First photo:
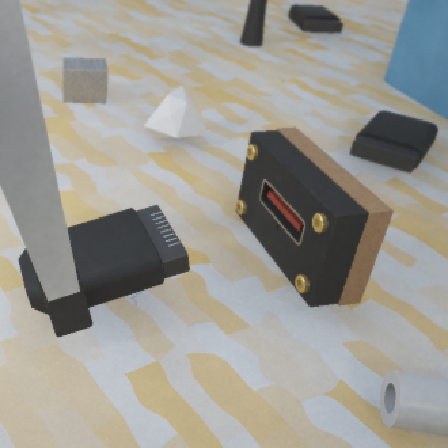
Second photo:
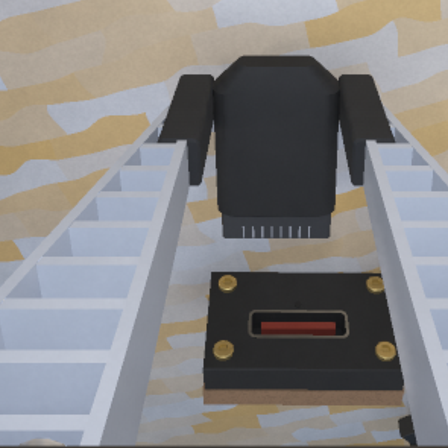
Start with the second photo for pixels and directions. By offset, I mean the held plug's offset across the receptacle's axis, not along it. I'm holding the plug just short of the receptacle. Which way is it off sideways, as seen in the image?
Left.

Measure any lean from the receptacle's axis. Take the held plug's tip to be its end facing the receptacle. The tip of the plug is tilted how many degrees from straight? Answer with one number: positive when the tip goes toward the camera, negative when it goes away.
+14°

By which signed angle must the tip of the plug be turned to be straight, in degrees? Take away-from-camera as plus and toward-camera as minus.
+14°

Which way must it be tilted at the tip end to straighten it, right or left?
left

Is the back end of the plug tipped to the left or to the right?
left

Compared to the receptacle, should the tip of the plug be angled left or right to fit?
Left.
